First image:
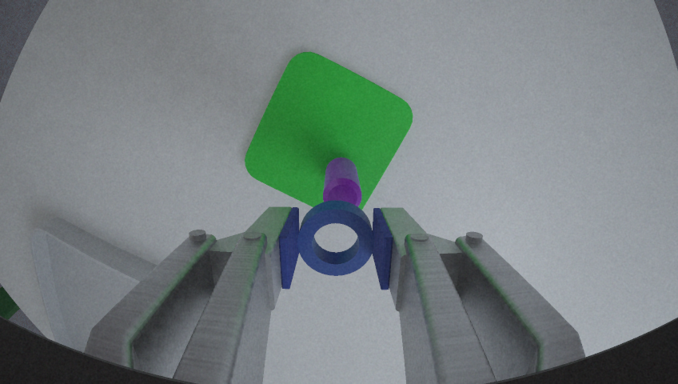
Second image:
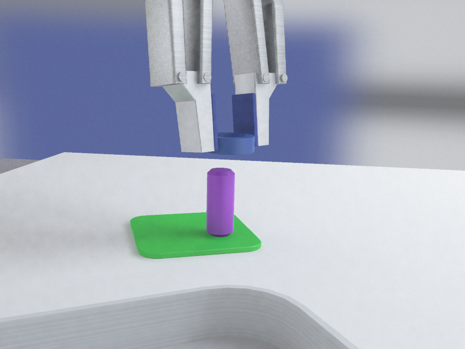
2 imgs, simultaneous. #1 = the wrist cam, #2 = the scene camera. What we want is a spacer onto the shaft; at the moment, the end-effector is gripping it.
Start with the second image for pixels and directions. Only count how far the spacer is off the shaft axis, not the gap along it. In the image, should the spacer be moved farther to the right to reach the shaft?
No

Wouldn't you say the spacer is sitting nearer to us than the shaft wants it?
Yes
